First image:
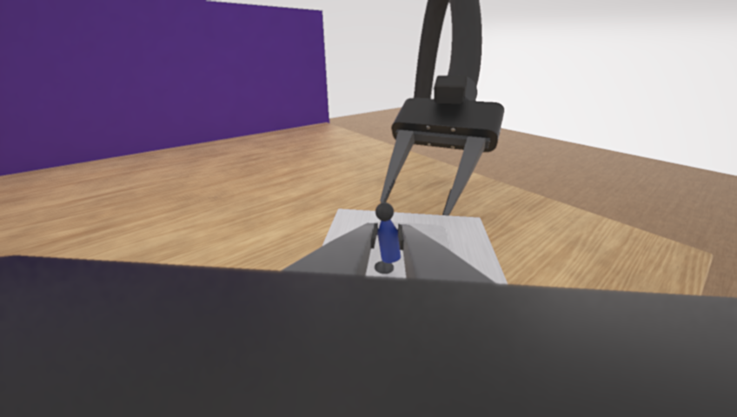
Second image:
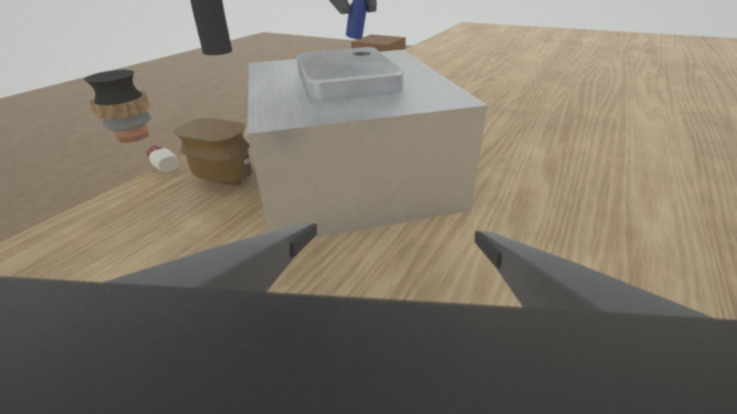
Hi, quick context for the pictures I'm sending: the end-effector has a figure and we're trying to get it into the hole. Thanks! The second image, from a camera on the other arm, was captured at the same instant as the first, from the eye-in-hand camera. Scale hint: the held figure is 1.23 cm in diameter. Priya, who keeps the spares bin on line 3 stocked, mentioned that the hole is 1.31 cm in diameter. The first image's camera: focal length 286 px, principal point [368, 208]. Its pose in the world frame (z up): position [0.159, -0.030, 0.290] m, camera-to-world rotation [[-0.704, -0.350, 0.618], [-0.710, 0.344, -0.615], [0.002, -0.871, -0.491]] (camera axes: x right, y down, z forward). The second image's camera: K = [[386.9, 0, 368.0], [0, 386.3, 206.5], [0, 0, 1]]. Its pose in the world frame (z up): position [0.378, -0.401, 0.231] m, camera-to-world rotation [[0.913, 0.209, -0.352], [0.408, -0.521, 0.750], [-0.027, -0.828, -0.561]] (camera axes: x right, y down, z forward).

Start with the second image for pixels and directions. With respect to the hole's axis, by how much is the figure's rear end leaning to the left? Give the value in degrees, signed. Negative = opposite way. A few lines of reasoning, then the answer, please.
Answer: Lower end at [353, 36]
20 mm back along its center line: [358, 5]
If it were straight, that would be at [352, 5]
The difference has a component of 5.7 px to the right
At about 1.48 px/mm, that's 5.7 / 1.48 = 3.9 mm
Its rear end leans asin(3.9 / 20) = 11° that way, so its lower end points to the left
Answer: -11
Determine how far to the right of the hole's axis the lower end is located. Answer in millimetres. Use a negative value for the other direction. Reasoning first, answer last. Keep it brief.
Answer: Lower end at [353, 36], hole at [361, 53]
Gap along the axis ≈ 11.0 mm
Pushed straight in, it lands at [354, 53]
Its miss has a component of 7.0 px to the left
Scale that way ≈ 1.39 px/mm
Offset = 7.0 / 1.39 = 5.0 mm
Answer: -5.0
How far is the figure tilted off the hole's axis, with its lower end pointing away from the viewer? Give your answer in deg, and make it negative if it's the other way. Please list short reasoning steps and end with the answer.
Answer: If it were straight, the figure would be seen about 80° from end-on
It's seen about 75° from end-on
Its rear end leans 80 - 75 = 5° toward the viewer, so its lower end points away from the viewer
Answer: 5
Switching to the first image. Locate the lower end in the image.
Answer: [391, 258]
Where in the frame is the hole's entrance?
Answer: [384, 267]
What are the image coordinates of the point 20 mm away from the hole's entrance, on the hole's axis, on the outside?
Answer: [385, 241]
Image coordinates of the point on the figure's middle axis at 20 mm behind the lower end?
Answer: [387, 228]
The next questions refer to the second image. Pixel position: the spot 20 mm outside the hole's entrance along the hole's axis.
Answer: [360, 23]
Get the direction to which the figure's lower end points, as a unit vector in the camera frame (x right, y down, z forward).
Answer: [-0.17, 0.77, 0.62]
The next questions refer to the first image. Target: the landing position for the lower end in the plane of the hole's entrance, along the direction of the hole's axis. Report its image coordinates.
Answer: [390, 271]
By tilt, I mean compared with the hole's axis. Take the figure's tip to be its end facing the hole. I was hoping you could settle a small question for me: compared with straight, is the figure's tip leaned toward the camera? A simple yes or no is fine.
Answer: Yes
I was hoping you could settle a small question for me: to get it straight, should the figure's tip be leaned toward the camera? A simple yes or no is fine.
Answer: No
